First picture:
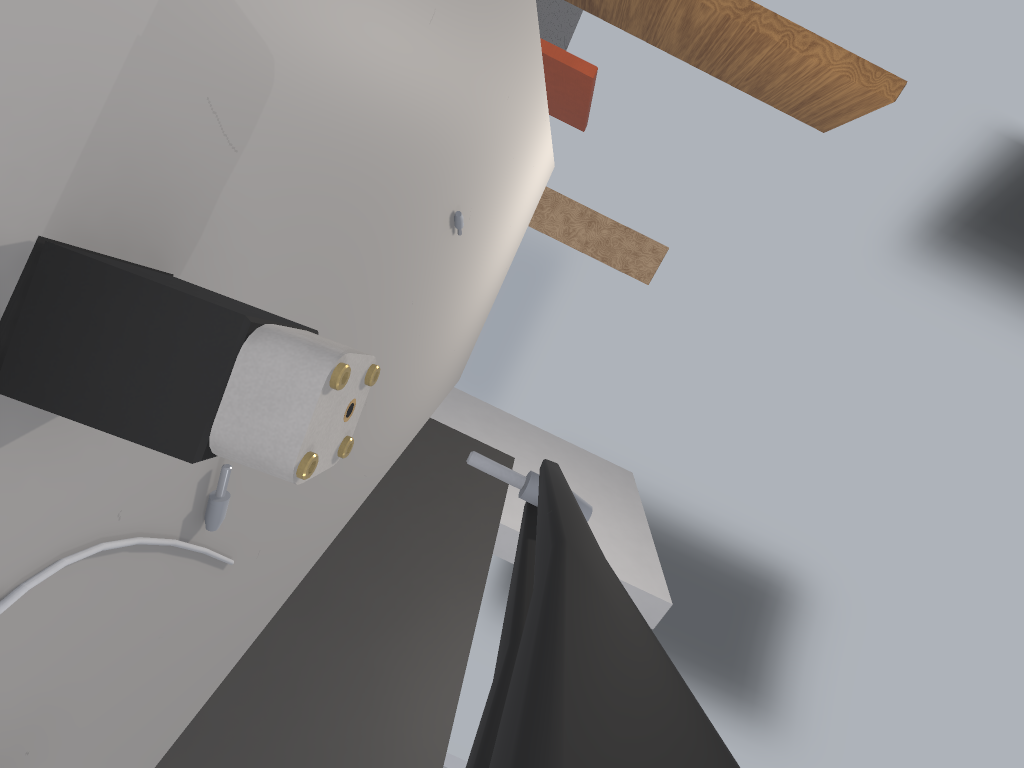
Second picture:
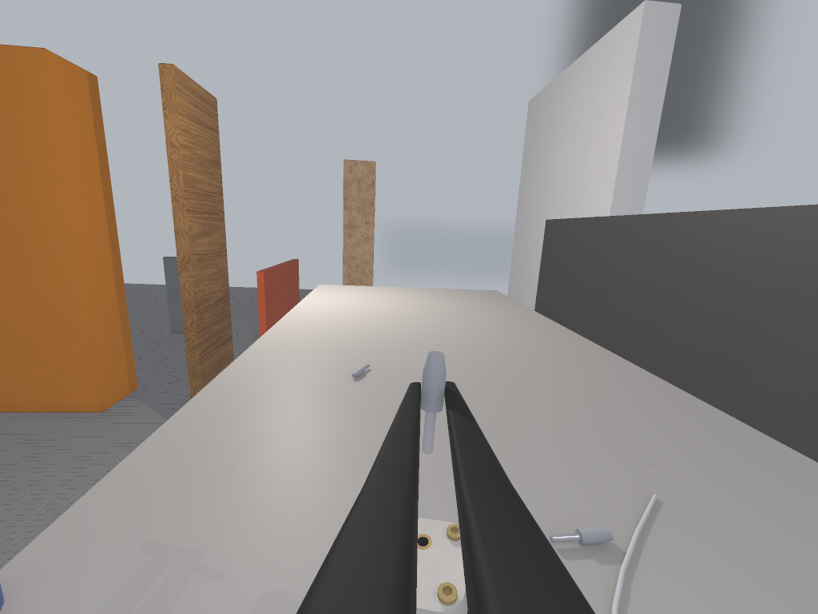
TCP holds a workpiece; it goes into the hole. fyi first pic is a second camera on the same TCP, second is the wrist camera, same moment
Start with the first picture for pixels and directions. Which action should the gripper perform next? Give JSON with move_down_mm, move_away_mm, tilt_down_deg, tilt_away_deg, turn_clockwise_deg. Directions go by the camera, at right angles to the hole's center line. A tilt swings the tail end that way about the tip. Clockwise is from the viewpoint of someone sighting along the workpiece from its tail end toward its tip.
{"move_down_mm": -0.6, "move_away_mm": -5.8, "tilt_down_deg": -6, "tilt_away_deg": -3, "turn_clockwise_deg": 0}
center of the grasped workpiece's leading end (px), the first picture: [468, 456]
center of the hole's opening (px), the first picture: [349, 410]
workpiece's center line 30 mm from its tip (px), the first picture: [562, 502]
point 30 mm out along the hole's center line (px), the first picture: [454, 449]
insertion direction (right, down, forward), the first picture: [-0.94, -0.35, -0.03]
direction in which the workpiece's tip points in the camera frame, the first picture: [-0.89, -0.45, -0.05]
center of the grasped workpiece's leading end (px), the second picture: [427, 451]
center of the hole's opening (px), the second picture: [423, 541]
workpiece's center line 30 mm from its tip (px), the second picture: [434, 376]
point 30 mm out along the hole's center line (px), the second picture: [420, 471]
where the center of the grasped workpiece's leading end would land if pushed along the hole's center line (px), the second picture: [430, 530]
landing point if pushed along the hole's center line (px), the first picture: [354, 414]
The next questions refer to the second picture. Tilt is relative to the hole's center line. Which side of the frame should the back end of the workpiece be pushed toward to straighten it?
Left
